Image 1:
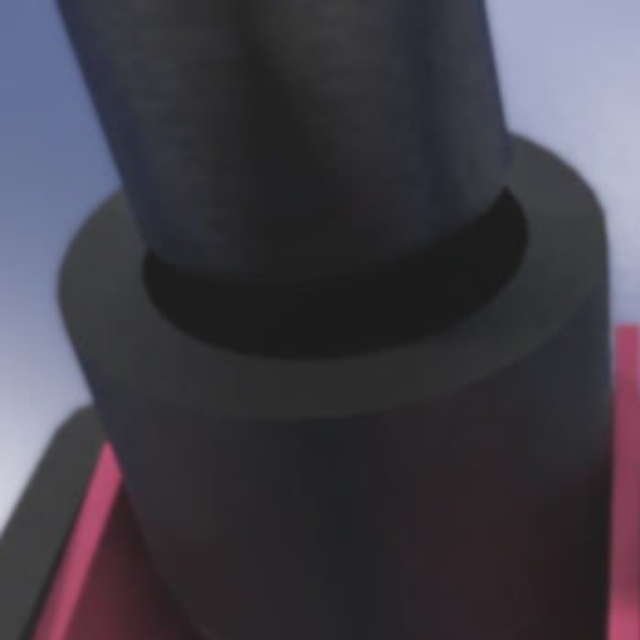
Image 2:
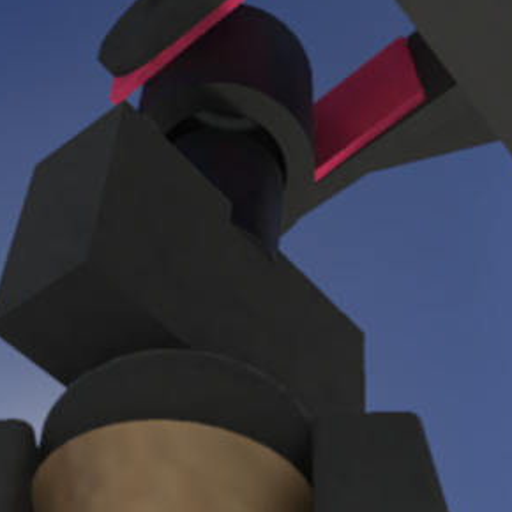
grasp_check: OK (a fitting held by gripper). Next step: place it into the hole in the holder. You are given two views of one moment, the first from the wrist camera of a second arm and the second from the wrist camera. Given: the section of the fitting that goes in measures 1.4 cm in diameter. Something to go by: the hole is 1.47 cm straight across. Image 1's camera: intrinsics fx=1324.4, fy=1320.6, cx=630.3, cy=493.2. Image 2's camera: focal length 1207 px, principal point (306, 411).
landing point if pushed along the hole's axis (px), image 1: (339, 241)
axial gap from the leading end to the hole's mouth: 2.0 mm
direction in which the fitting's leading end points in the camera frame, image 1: [0.11, 0.79, 0.60]
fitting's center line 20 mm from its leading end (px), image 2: (203, 304)
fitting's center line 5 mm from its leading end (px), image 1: (296, 66)
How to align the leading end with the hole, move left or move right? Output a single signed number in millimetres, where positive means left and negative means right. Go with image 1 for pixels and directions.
0.0
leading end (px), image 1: (330, 197)
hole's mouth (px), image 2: (220, 172)
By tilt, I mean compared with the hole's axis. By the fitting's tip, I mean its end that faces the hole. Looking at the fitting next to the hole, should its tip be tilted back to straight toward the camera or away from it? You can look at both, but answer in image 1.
Its tip should be tilted back away from the camera.
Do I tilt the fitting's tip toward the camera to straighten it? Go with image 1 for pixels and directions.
No.
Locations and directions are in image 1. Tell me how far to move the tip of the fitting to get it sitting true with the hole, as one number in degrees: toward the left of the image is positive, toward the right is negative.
4°
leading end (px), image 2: (219, 180)
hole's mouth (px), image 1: (338, 241)
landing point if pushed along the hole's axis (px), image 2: (220, 172)
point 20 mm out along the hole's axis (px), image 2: (210, 268)
